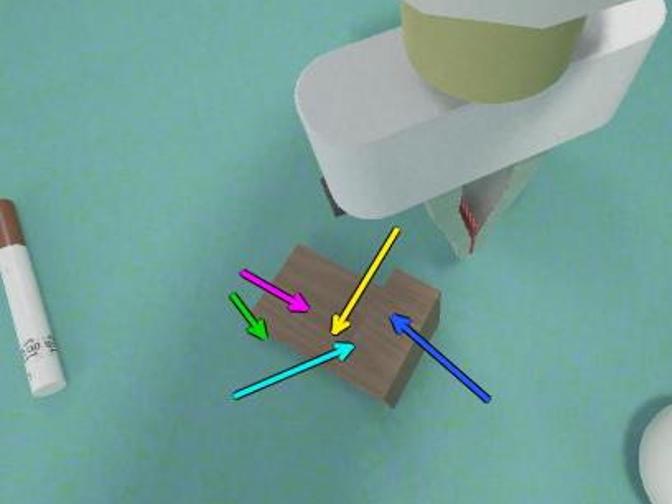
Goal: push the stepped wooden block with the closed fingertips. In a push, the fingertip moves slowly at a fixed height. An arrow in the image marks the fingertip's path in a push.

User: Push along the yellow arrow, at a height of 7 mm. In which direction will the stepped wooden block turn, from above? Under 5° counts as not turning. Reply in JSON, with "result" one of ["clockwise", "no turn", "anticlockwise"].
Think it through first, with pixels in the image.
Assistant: The push goes from (396, 229) to (334, 331).
In the image, it goes mostly down.
The center of mass is at (371, 332). Projected to the push's height, it's at (375, 338).
The push's line passes left of the center of mass.
Pushing down, left of the center of mass, turns it counterclockwise.
Answer: {"result": "anticlockwise"}
